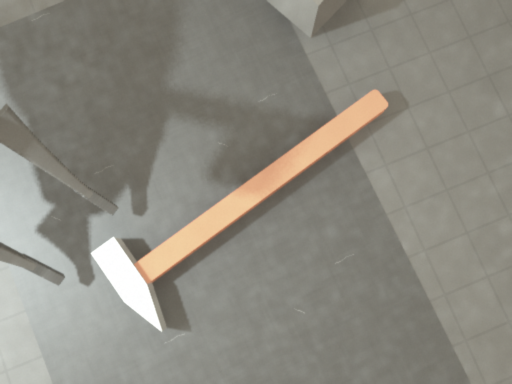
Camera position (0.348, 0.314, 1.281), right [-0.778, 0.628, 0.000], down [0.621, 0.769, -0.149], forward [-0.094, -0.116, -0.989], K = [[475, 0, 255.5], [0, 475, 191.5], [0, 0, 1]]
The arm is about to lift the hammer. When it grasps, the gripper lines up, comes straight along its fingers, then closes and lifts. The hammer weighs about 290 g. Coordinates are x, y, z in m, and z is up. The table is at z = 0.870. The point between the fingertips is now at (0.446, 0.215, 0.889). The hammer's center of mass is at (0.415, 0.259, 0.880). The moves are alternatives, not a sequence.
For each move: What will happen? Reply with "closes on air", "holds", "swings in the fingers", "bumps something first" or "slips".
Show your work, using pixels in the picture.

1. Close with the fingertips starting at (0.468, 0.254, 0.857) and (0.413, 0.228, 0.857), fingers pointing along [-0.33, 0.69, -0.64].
Open fingertips: (106, 297) and (139, 234)
Their height above the table: -0.013 m
Way in: a finger hits the table at (118, 215).
Answer: bumps something first

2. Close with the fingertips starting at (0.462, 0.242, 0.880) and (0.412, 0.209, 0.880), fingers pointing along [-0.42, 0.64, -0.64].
Open fingertips: (95, 283) and (120, 213)
Their height above the table: 0.010 m
Way in: clear.
The fingers overlap it by 0.012 m from their tips.
They meet a corner or a slope.
That's too steep for friction to hold.
Answer: slips
